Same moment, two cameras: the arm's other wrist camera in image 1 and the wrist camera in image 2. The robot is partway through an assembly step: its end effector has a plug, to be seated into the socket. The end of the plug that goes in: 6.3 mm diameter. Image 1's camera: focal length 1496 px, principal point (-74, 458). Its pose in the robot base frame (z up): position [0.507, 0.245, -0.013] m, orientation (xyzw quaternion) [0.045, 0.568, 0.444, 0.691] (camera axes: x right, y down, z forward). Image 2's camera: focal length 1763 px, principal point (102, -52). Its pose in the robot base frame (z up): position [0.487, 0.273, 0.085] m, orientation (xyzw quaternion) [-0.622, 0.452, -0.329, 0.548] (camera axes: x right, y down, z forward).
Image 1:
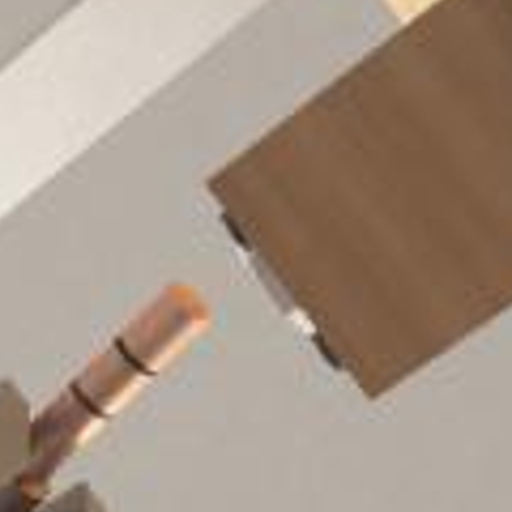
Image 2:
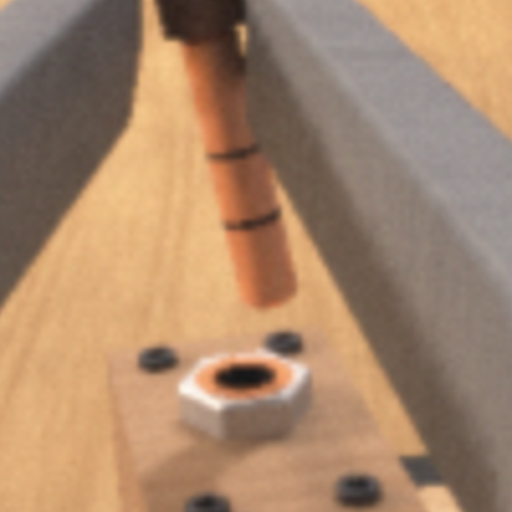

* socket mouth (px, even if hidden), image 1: (269, 283)
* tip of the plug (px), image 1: (195, 296)
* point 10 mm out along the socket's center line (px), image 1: (195, 337)
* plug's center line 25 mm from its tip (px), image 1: (48, 442)
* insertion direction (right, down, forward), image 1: [0.75, -0.57, -0.35]
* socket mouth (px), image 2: (244, 376)
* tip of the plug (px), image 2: (271, 301)
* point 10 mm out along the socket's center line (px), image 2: (237, 287)
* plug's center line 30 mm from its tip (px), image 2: (207, 28)
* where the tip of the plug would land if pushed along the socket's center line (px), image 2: (276, 367)
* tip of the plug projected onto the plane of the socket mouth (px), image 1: (249, 255)

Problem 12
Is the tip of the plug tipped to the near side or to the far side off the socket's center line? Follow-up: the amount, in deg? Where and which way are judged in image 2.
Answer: near side, 4.0°

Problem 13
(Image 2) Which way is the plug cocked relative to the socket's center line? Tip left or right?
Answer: right

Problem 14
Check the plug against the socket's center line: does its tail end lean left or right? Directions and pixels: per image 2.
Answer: left

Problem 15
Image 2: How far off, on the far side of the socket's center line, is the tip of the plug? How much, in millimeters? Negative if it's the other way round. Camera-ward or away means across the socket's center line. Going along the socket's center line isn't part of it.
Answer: 2

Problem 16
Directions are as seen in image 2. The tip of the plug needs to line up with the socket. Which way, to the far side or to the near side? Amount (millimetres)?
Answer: near side, 2 mm
